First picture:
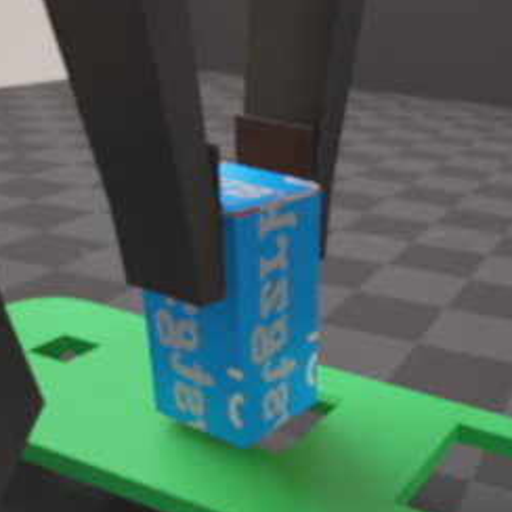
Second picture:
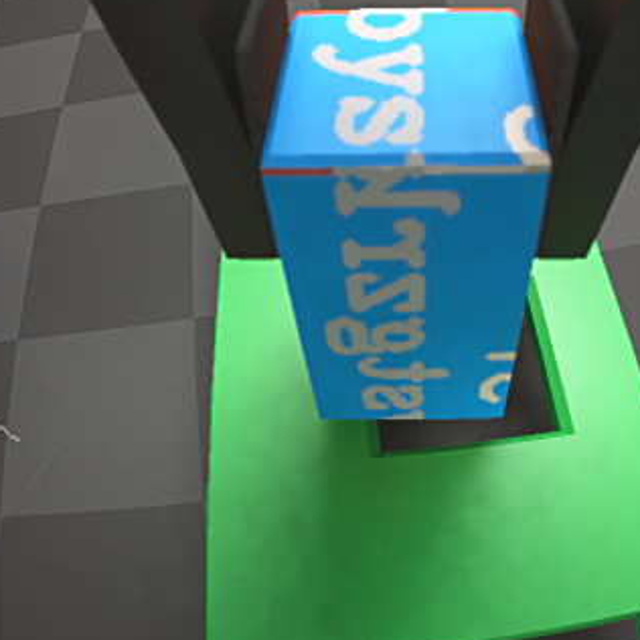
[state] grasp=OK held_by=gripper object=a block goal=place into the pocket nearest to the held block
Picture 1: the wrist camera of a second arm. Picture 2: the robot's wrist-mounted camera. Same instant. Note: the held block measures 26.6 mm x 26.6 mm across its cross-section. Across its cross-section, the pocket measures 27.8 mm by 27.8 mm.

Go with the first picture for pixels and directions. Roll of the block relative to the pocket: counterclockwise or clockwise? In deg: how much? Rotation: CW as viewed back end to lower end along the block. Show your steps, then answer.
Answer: Across its lower end, its midline runs from [198, 393] to [279, 425]
Matched to the pocket, that would run from [195, 395] to [283, 422]
So it's rolled about 6° clockwise
Answer: Clockwise, 6 deg
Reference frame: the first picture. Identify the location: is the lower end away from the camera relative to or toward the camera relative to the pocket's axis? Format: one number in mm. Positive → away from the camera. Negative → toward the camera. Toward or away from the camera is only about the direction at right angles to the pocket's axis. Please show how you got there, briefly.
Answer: The first picture: lower end at [238, 409], pocket at [262, 408]
The second picture: lower end at [410, 345], pocket at [459, 360]
Let g be the gap along the axis, d the offset away from the first picture's camera, and s the offset to the right in the first picture
s ≈ -5.8 mm
In the first picture it looks -0.1 mm out along the axis: 0.87 g + 0.49 d + 0.01 s = -0.1
In the second picture it looks -7.8 mm across the axis (right is positive): 0.66 d + 0.75 s = -7.8
Solving: g = 2.9 mm, d = -5.2 mm
Answer: -5.2
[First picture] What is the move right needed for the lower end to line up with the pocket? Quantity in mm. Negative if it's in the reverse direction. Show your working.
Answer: Lower end at [238, 409], pocket at [262, 408]
Gap along the axis ≈ 2.9 mm
Pushed straight in, it lands at [238, 419]
Its miss has a component of 24.1 px left
Scale that way ≈ 4.17 px/mm
Offset = 24.1 / 4.17 = 5.8 mm
Answer: 5.8
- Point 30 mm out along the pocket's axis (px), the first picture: [260, 292]
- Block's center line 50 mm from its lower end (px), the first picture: [228, 194]
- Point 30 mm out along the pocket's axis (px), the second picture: [473, 238]
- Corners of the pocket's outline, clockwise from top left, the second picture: [365, 297], [526, 283], [563, 426], [379, 447]
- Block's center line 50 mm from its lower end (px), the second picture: [405, 90]
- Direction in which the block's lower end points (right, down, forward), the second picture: [0.02, 0.71, 0.71]
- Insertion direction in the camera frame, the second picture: [0.00, 0.71, 0.70]
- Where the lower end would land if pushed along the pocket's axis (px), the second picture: [410, 355]
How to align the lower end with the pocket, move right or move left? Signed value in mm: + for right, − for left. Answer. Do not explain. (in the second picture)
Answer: 7.8
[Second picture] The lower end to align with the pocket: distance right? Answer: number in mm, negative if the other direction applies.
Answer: 7.8
